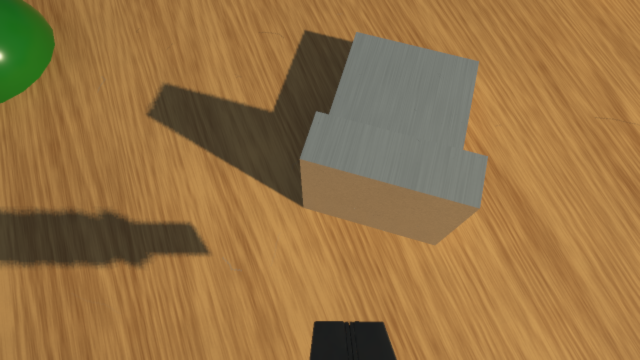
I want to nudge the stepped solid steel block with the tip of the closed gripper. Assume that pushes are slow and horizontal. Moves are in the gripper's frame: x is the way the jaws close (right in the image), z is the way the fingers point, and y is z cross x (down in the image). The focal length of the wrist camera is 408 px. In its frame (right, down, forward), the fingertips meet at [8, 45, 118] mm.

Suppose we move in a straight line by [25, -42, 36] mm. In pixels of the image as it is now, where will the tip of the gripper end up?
[416, 161]

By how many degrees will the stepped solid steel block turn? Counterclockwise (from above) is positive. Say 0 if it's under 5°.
13
